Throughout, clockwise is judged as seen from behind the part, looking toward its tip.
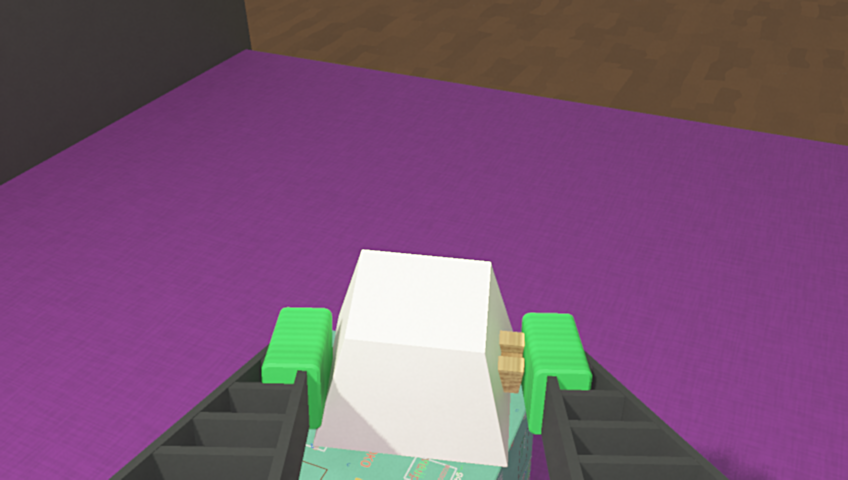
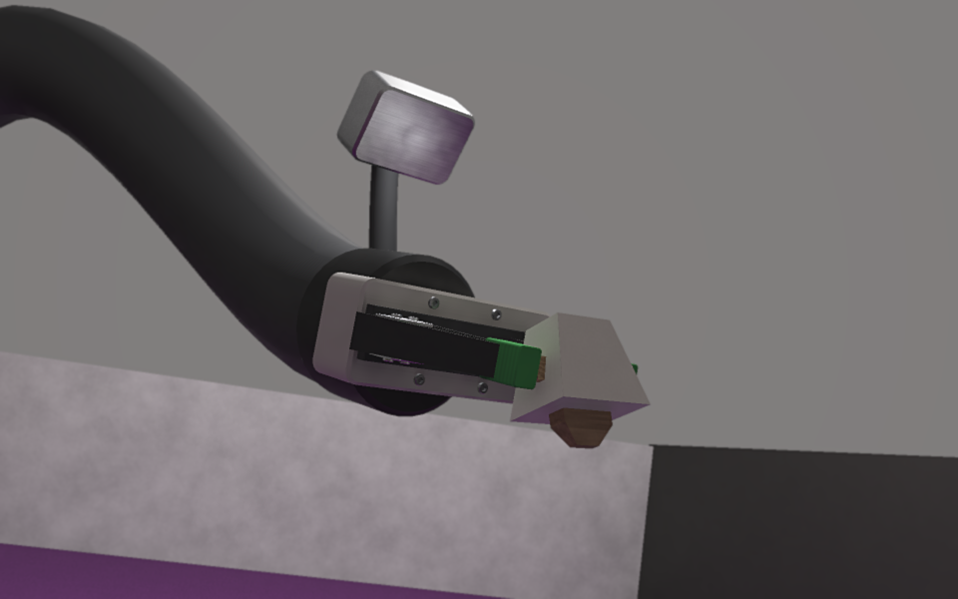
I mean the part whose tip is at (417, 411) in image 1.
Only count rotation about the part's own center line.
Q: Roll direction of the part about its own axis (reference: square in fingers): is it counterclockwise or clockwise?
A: clockwise
